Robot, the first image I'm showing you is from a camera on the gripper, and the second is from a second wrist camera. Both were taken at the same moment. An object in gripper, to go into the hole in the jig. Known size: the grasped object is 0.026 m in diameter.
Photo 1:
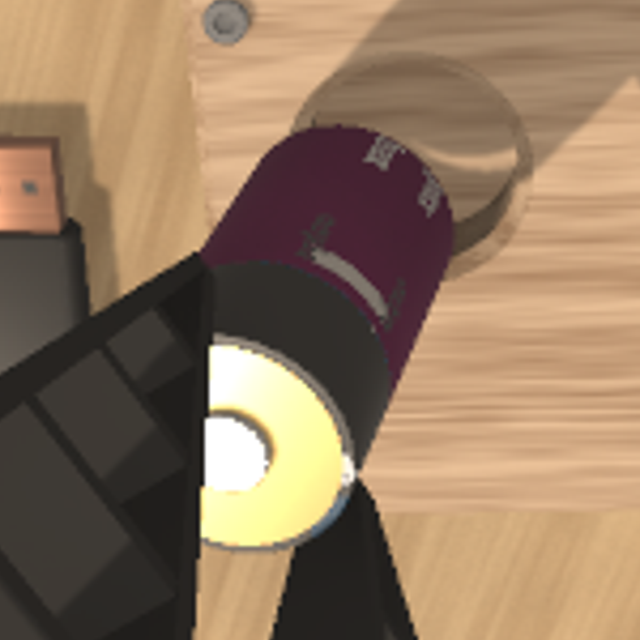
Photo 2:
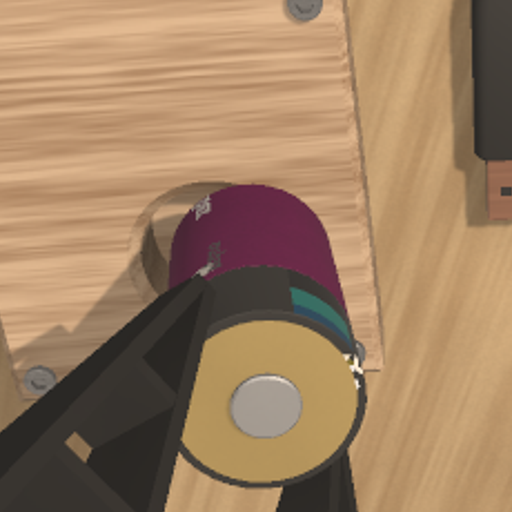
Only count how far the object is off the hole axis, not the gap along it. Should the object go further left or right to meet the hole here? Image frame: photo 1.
right

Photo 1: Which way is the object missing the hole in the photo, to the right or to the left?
It's missing it to the left.

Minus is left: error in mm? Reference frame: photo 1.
-5.4 mm

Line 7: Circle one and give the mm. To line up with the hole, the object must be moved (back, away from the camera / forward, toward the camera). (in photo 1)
Forward, toward the camera, 5.7 mm

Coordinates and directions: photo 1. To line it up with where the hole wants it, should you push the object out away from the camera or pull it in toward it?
Pull in

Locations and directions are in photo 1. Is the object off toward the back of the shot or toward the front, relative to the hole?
Toward the back

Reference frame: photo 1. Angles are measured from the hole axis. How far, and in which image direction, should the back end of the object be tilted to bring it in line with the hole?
6° to the right

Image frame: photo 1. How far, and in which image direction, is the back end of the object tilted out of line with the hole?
6° to the left

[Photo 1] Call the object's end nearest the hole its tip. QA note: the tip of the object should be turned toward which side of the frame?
Left

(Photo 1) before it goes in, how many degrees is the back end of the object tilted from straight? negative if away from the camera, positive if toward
-7°

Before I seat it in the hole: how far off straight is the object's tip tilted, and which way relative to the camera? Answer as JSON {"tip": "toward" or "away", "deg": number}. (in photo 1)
{"tip": "toward", "deg": 7}

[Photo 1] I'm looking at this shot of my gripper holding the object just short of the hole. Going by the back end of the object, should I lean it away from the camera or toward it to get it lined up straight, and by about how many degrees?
Toward the camera, 7°
